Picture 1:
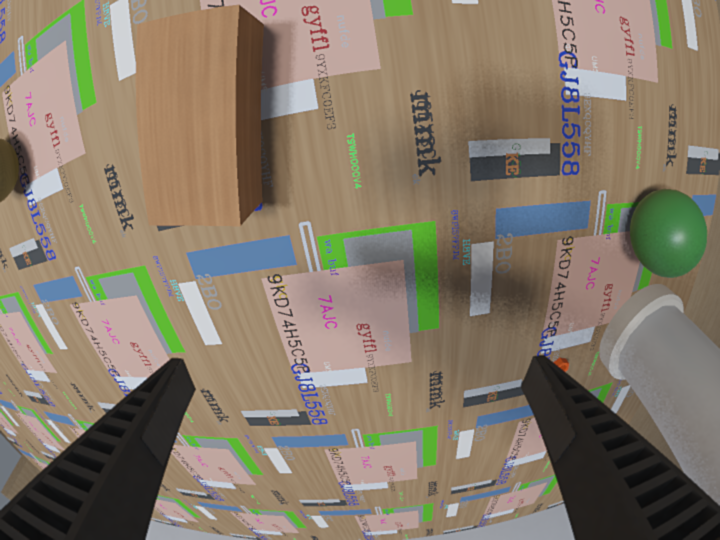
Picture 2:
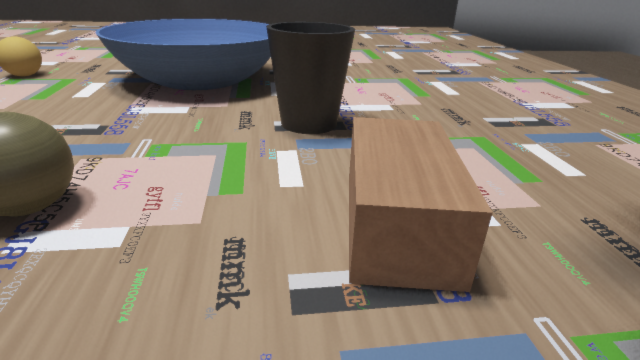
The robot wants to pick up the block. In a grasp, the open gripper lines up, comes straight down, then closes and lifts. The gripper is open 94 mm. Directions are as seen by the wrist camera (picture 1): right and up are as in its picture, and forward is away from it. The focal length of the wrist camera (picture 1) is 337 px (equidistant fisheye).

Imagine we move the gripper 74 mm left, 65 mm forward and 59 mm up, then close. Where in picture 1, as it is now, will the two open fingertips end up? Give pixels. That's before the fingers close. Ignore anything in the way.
(130, 213) and (299, 202)

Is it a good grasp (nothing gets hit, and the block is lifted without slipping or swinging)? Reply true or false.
true

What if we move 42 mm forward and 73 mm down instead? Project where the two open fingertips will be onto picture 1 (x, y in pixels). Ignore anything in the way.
(255, 494) and (462, 493)

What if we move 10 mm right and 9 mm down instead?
(223, 408) and (550, 398)
